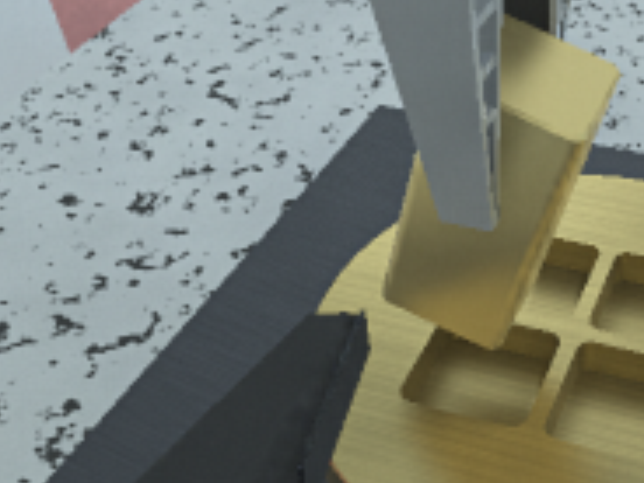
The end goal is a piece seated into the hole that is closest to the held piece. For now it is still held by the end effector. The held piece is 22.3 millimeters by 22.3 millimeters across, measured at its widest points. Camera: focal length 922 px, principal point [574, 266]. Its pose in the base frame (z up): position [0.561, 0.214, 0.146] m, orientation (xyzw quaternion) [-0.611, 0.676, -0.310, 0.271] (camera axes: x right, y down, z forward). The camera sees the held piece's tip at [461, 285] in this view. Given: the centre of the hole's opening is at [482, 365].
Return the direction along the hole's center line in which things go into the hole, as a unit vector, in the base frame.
[0.00, 0.00, -1.00]
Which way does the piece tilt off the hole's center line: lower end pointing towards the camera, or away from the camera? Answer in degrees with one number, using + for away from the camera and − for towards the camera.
6
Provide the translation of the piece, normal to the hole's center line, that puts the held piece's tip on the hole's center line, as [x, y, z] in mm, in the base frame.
[-7.6, -2.7, 0.0]
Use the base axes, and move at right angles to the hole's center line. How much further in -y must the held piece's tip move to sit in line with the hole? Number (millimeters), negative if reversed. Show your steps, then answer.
Move right ≈ 2.4 mm, along [0.04, -1.00, 0.00]
Move away from the camera ≈ -7.7 mm, along [1.00, 0.04, 0.00]
y: 2.4 × -1.0 + -7.7 × 0.04 = -2.7 mm
Answer: 2.7
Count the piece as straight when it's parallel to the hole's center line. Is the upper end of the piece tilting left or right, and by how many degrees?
Right, 16 degrees
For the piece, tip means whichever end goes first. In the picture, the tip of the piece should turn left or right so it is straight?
right
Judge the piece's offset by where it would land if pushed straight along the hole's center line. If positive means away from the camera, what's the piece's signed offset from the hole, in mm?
+7.7 mm
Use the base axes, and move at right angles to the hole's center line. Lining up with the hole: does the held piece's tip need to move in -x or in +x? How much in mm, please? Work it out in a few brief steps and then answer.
Move right ≈ 2.4 mm, along [0.04, -1.00, 0.00]
Move away from the camera ≈ -7.7 mm, along [1.00, 0.04, 0.00]
x: 2.4 × 0.04 + -7.7 × 1.0 = -7.6 mm
Answer: 7.6 mm -x
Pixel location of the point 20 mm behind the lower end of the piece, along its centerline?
[489, 204]
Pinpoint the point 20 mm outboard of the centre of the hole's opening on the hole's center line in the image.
[475, 282]
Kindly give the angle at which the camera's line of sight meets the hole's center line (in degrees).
43
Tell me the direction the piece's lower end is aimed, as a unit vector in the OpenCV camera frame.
[-0.30, 0.67, 0.68]
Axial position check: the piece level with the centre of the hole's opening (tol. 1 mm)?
no
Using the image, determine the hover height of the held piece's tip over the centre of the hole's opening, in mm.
12.6
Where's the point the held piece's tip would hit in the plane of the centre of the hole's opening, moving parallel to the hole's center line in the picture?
[466, 335]
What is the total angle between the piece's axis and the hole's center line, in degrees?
17
